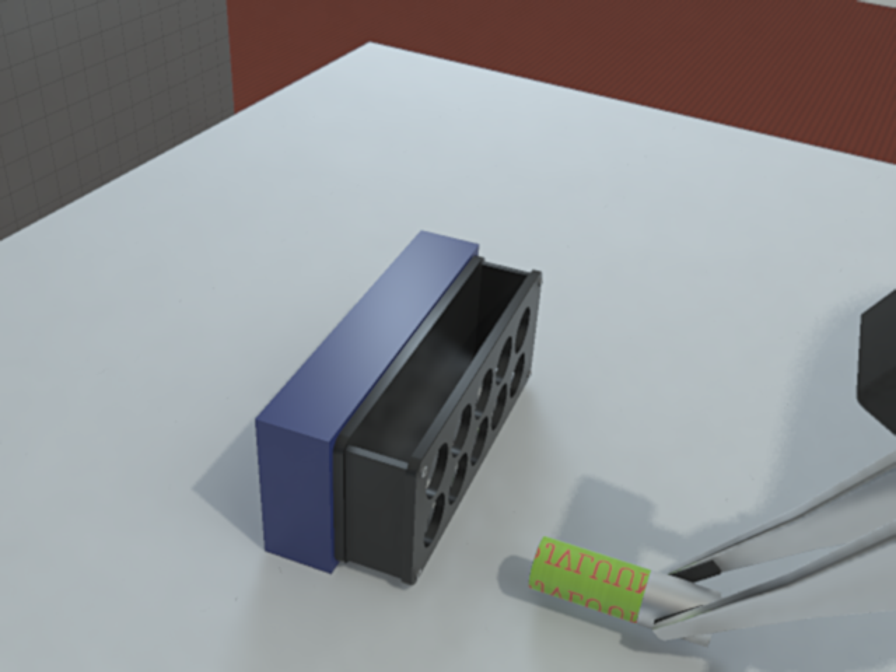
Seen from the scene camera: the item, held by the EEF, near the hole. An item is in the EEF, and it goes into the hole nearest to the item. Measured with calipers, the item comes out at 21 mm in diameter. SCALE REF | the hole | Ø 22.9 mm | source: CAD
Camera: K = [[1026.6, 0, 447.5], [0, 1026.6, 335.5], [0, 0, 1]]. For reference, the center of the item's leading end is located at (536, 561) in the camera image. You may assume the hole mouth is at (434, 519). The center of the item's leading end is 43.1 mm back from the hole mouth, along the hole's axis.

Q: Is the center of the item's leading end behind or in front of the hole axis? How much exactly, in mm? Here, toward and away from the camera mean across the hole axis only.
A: Can't tell exactly from this view: probably between 3.0 mm in front and 7.0 mm behind. I'd look again from closer, or from another side.

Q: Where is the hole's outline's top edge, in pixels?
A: (443, 492)

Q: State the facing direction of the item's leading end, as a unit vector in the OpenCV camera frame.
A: [-0.93, -0.25, 0.27]

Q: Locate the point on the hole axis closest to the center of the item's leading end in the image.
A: (537, 553)

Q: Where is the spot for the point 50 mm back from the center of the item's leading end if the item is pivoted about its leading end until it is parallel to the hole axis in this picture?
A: (662, 602)

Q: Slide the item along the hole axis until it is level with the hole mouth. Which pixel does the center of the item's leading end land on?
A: (434, 528)

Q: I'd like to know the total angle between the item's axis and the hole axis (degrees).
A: 0.1°
